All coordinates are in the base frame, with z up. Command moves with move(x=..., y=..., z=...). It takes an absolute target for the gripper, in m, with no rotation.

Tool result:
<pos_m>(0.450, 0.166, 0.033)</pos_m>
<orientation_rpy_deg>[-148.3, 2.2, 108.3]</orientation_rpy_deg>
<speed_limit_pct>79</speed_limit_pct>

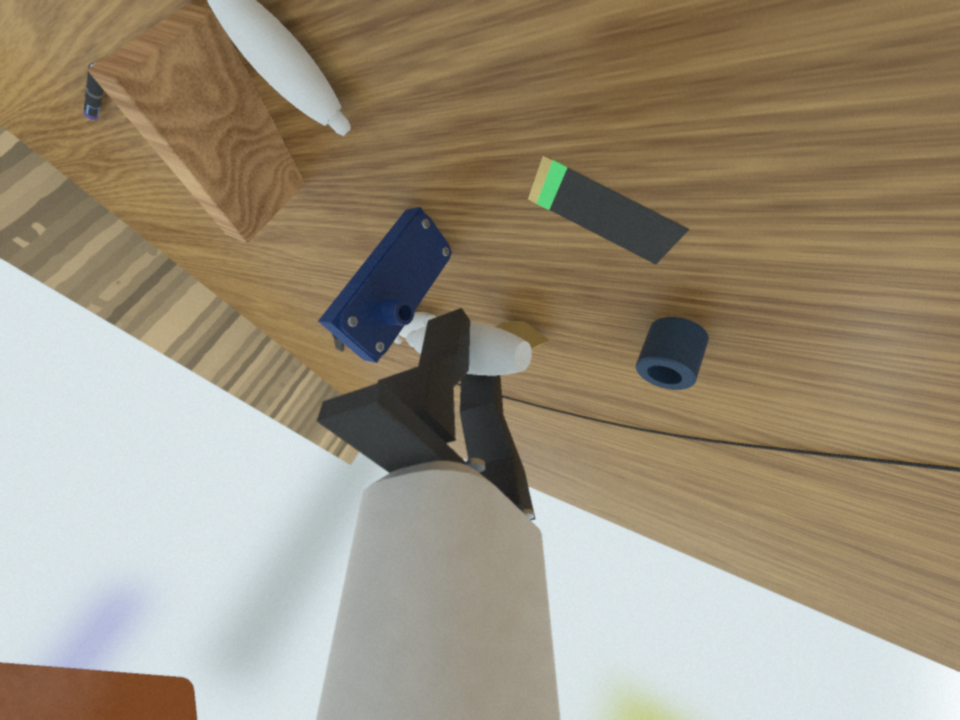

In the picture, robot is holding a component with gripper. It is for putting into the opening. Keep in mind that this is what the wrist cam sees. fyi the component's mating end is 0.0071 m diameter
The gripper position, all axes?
(0.450, 0.166, 0.033)
